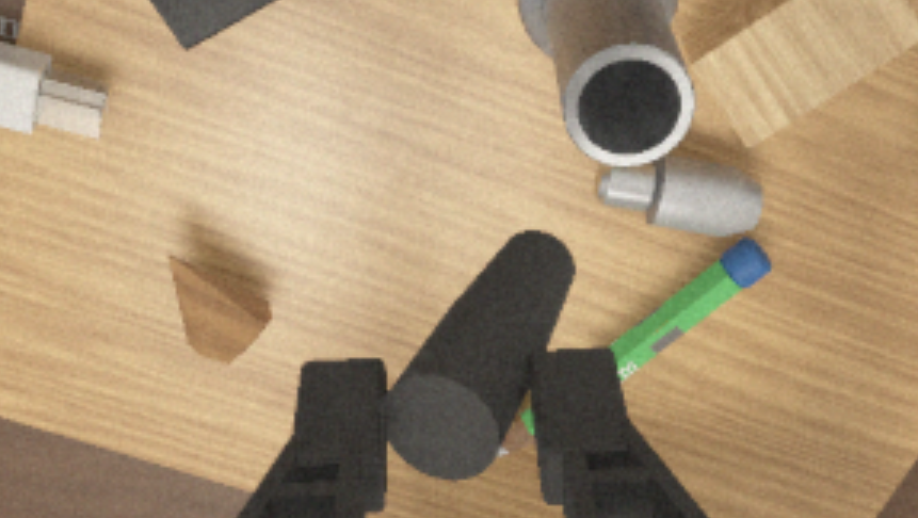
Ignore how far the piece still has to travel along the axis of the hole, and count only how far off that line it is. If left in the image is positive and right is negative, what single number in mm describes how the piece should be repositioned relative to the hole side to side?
-17 mm

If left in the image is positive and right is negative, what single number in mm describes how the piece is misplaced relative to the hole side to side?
+17 mm

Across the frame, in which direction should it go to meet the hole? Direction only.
right

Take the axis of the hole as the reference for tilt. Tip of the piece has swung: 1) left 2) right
2

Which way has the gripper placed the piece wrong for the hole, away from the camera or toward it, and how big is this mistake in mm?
Away from the camera, 18 mm.

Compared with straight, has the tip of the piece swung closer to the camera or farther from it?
farther
